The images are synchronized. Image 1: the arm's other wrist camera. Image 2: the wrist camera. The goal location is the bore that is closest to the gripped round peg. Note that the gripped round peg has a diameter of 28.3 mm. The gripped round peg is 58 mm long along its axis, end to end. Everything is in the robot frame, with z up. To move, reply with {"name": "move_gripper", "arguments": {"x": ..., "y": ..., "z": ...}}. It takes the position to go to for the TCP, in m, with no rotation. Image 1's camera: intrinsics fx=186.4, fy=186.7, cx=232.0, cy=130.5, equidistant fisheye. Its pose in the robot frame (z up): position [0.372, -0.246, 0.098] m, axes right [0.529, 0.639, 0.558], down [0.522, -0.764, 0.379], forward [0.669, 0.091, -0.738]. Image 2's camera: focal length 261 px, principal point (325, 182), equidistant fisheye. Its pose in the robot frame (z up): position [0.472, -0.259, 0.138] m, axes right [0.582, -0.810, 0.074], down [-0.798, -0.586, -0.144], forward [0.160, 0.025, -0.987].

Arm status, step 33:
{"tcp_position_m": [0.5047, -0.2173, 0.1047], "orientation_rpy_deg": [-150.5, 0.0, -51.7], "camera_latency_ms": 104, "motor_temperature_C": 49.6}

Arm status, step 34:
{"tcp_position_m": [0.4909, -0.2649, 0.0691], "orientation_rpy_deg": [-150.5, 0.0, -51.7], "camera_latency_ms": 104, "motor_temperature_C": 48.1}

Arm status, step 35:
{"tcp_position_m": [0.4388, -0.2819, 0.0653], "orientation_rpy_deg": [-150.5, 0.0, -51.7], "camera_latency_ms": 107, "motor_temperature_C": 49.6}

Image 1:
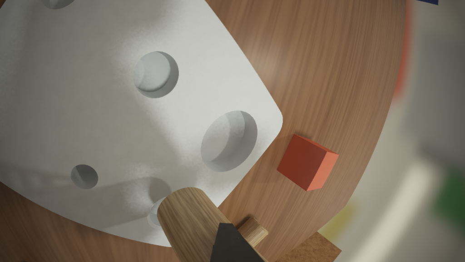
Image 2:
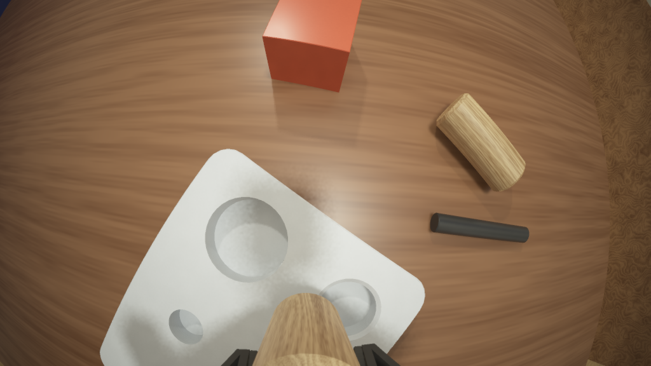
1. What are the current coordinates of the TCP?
[0.4388, -0.2819, 0.0653]
